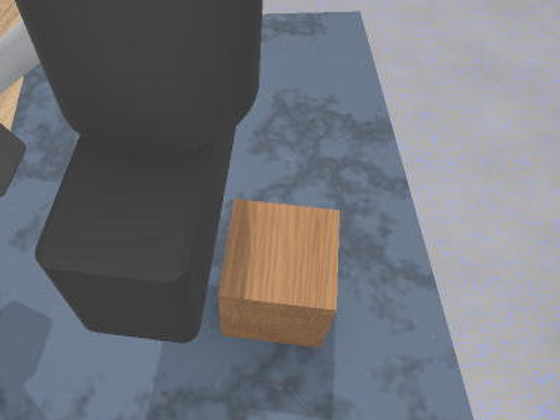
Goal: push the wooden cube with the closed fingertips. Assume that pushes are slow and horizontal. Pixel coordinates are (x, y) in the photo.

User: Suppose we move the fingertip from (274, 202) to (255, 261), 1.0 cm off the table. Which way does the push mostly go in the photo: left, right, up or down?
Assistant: down

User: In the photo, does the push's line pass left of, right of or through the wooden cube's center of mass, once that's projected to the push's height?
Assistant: Left of it

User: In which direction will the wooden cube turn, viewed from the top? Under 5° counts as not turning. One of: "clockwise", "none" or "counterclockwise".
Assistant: counterclockwise
